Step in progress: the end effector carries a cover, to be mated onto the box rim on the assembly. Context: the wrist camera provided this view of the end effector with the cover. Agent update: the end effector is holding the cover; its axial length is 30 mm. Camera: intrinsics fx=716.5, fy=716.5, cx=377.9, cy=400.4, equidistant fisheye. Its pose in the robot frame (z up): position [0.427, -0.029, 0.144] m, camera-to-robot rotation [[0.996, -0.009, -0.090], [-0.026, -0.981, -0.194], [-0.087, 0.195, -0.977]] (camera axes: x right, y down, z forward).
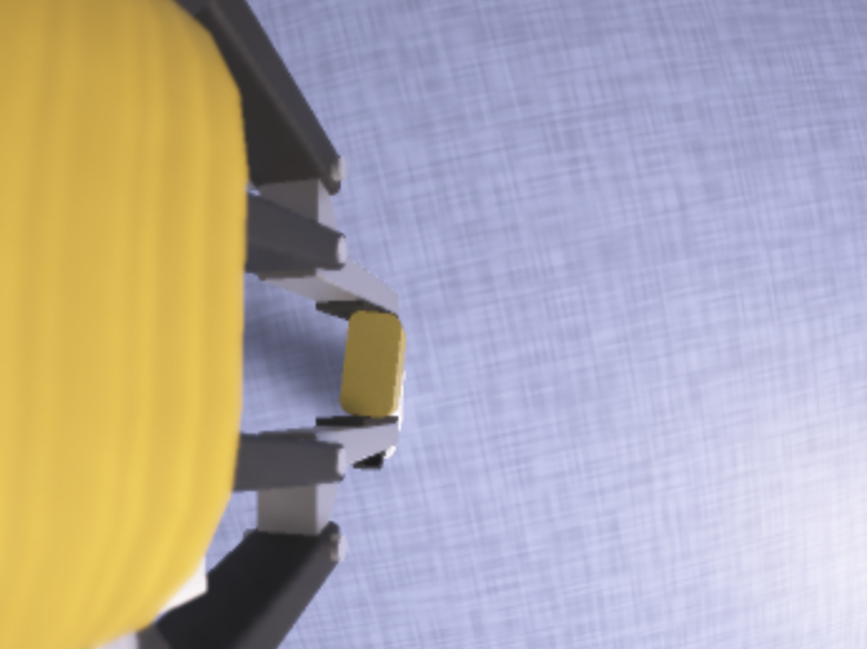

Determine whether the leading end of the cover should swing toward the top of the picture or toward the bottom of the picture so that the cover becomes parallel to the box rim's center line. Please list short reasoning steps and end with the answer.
Leading end at [380, 370]
20 mm back along its center line: [374, 366]
If it were straight, that would be at [373, 383]
The difference has a component of 17.1 px toward the top of the picture
At about 4.36 px/mm, that's 17.1 / 4.36 = 3.9 mm
Its rear end leans asin(3.9 / 20) = 11° that way, so its leading end points toward the bottom of the picture
Answer: Up
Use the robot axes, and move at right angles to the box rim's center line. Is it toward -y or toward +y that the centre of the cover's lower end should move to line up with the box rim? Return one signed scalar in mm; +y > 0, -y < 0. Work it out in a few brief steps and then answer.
Move to the right ≈ -3.4 mm, along [1.00, -0.03, 0.00]
Move toward the bottom of the picture ≈ 17.7 mm, along [-0.03, -1.00, 0.00]
y: -3.4 × -0.03 + 17.7 × -1.0 = -17.6 mm
Answer: -17.6
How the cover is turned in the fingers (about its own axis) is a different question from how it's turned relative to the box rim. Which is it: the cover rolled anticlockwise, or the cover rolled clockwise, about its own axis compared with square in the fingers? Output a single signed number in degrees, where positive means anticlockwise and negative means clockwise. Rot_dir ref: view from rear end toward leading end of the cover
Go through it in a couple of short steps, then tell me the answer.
Across its leading end, its midline runs from [375, 413] to [385, 326]
Square in the fingers, that would run from [380, 413] to [380, 326]
So it's rolled about 6° clockwise
Answer: -6
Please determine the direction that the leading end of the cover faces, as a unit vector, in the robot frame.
[-0.02, -0.20, -0.98]
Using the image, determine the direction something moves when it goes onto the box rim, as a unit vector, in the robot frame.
[0.00, 0.00, -1.00]
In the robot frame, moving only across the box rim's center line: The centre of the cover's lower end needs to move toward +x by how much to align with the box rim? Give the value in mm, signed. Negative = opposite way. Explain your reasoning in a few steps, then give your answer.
Move to the right ≈ -3.4 mm, along [1.00, -0.03, 0.00]
Move toward the bottom of the picture ≈ 17.7 mm, along [-0.03, -1.00, 0.00]
x: -3.4 × 1.0 + 17.7 × -0.03 = -3.9 mm
Answer: -3.9
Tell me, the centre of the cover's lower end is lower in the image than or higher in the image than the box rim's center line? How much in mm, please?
17.7 mm higher
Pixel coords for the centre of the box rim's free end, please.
[368, 435]
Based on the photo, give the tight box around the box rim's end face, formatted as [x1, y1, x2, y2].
[351, 398, 385, 470]
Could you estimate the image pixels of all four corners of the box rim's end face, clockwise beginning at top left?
[354, 398], [385, 401], [381, 470], [351, 468]
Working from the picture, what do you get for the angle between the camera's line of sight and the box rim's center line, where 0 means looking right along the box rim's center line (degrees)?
15
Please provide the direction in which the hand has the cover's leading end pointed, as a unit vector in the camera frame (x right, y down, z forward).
[0.07, 0.00, 1.00]
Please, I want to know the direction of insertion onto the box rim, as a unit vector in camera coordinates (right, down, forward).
[0.09, -0.20, 0.98]
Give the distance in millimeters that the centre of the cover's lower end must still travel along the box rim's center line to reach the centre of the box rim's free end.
Can't tell exactly at this size: about 0 to 16 mm. A closer look would help.
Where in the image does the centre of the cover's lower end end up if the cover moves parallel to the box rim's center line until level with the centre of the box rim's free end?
[381, 368]
